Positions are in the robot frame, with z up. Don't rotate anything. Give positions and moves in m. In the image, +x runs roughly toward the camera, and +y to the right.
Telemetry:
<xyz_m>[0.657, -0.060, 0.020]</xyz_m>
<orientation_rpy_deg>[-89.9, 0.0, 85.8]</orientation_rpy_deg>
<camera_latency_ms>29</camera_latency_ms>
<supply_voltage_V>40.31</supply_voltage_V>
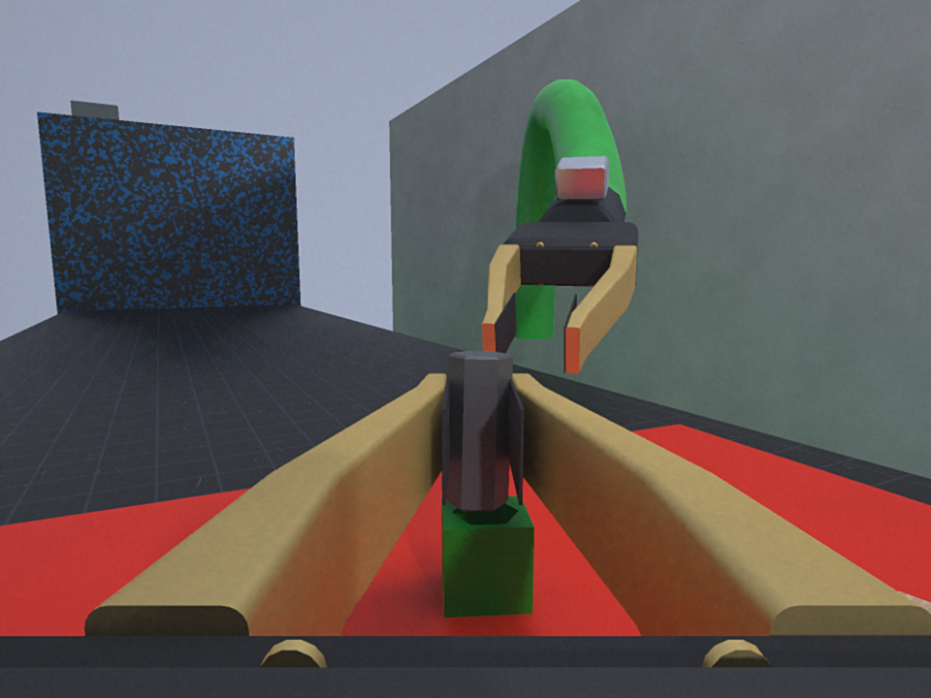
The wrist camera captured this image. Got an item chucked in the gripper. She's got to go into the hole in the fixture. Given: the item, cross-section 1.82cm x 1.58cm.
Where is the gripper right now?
[0.657, -0.060, 0.020]

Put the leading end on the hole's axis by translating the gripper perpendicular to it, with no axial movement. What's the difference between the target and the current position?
[0.000, 0.002, 0.000]

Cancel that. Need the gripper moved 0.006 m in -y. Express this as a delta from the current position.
[0.000, -0.006, 0.000]

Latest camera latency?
29 ms
